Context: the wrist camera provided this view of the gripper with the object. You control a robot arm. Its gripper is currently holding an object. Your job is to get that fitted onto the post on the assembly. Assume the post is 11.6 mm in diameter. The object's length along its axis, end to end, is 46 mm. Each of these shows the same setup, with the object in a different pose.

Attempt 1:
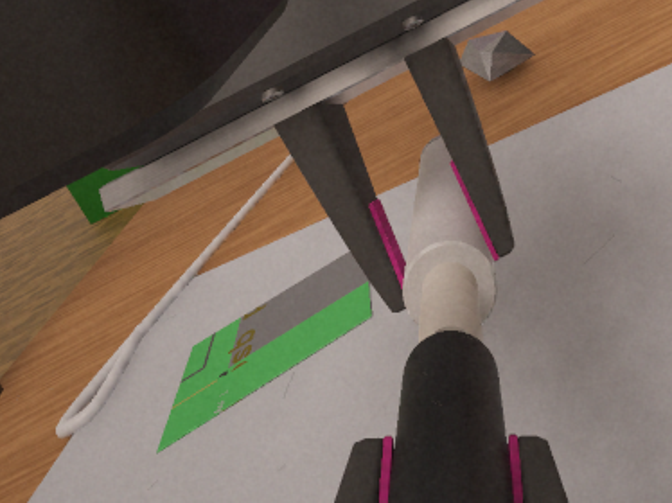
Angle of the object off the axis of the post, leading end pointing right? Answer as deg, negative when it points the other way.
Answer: 0
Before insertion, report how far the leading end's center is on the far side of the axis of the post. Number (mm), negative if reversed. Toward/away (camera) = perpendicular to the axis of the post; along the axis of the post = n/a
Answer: 0.0

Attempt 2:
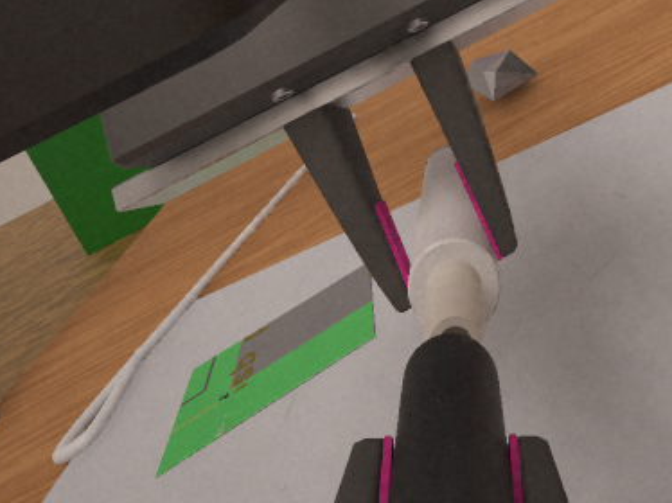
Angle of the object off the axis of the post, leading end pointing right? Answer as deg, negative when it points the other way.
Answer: 0
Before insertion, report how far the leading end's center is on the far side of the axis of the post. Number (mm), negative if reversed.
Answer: 1.4

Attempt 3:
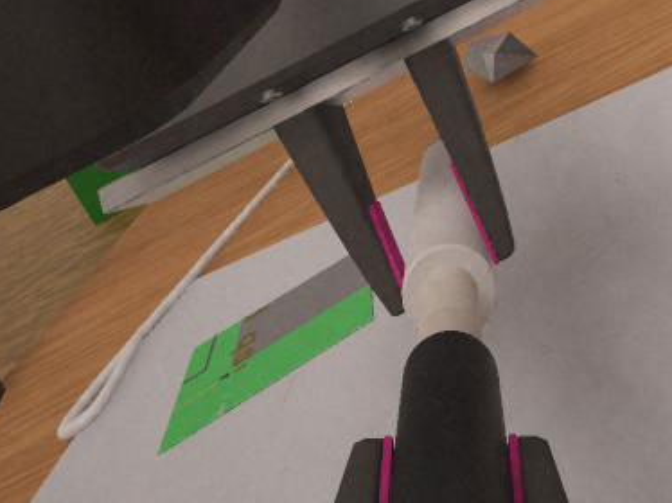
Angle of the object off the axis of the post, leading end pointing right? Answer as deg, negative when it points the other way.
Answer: 0
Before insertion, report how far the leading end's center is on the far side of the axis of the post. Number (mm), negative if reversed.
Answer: 0.0

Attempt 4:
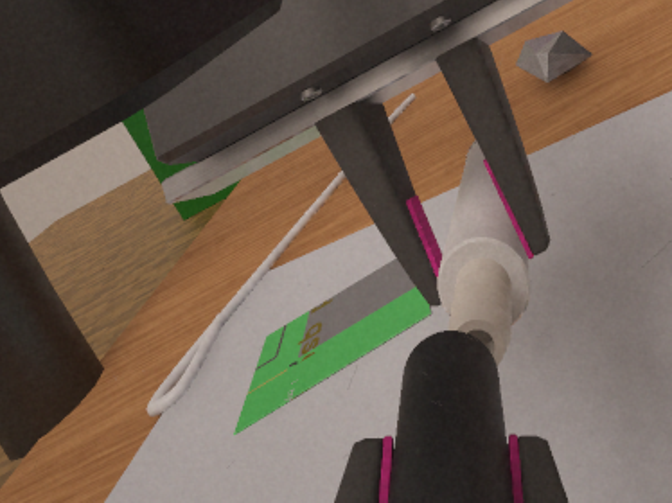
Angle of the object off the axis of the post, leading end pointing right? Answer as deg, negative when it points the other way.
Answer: -6
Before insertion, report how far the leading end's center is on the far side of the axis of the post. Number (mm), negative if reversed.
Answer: 0.5

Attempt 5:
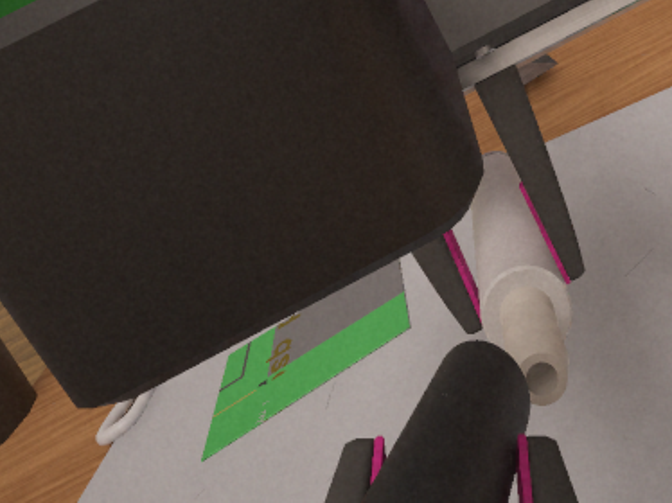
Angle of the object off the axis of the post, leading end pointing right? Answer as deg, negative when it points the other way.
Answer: 15
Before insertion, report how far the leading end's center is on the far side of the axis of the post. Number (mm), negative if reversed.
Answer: -6.7

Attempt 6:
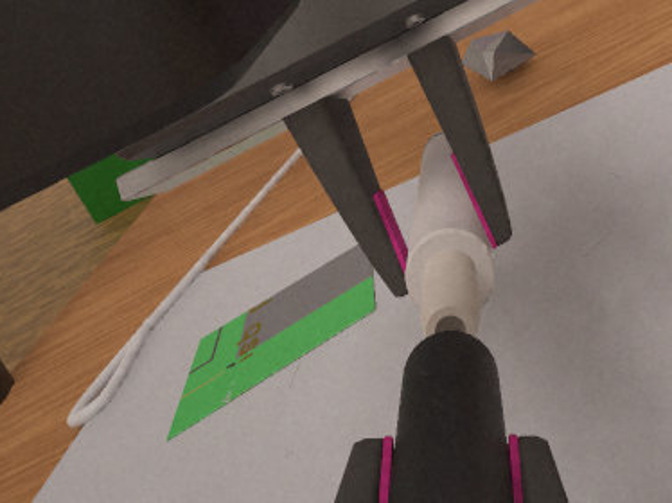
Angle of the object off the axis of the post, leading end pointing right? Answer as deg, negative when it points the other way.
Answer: 0
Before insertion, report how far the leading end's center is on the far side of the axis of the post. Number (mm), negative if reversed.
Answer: 0.0

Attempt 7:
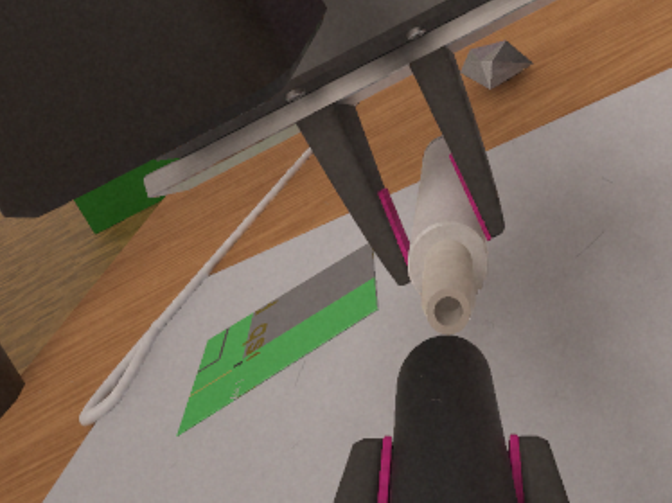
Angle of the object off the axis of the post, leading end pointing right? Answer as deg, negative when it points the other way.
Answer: -3
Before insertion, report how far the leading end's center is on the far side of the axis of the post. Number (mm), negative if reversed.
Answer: -2.4

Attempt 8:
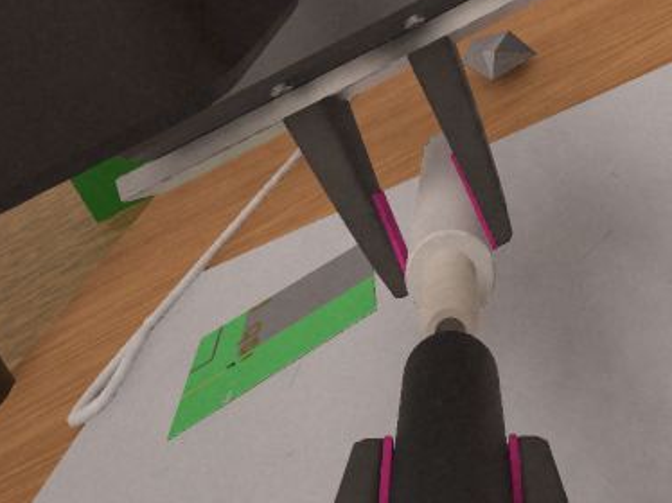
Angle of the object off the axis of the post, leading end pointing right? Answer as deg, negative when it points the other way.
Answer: 0
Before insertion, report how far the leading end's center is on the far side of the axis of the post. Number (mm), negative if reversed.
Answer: -0.1
